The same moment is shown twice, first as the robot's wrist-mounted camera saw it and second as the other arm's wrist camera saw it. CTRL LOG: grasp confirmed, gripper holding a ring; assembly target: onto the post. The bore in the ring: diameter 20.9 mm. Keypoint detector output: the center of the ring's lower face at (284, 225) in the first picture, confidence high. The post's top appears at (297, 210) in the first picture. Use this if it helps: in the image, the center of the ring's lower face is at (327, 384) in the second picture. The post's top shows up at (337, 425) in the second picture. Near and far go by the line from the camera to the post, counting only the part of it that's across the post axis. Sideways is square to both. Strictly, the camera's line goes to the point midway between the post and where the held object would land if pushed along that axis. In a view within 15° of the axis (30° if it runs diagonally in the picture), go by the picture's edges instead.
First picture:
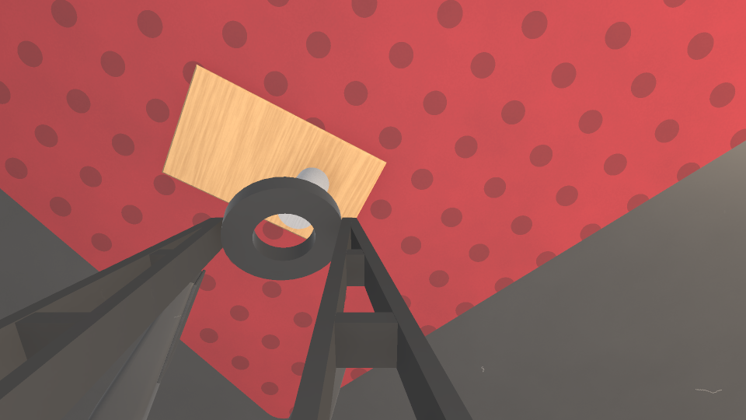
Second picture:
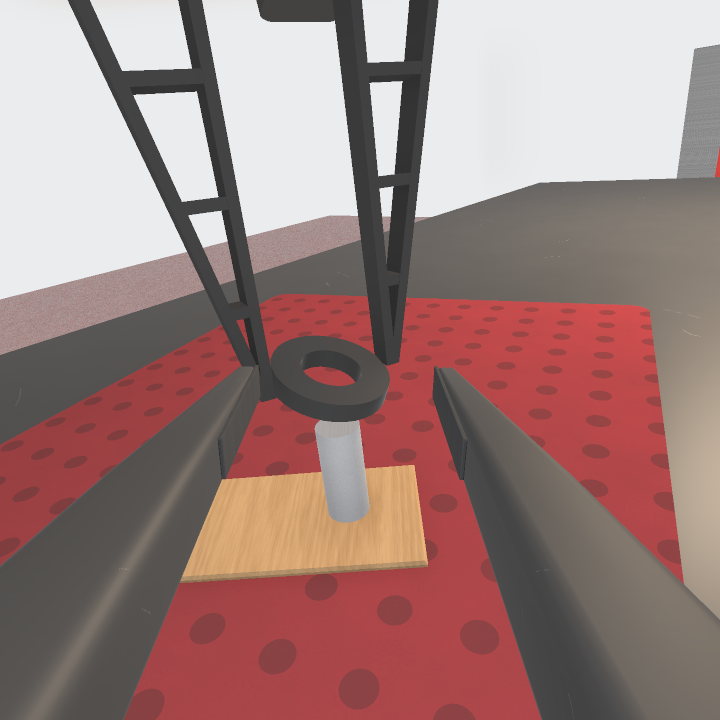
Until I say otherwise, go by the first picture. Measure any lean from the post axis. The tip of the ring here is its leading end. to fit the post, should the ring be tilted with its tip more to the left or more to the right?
right

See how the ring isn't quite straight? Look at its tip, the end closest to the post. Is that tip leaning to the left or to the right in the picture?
Left

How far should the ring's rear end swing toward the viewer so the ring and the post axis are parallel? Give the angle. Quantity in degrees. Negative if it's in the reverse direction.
+7.0

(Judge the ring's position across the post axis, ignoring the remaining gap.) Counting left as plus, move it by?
-1.2 mm
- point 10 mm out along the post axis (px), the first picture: (291, 220)
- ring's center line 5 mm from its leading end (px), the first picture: (284, 234)
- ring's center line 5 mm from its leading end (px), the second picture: (330, 372)
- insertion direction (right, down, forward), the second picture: [0.10, 0.91, 0.40]
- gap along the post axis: 16.6 mm
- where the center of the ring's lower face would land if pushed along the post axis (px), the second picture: (333, 425)
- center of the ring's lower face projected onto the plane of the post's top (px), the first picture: (294, 208)
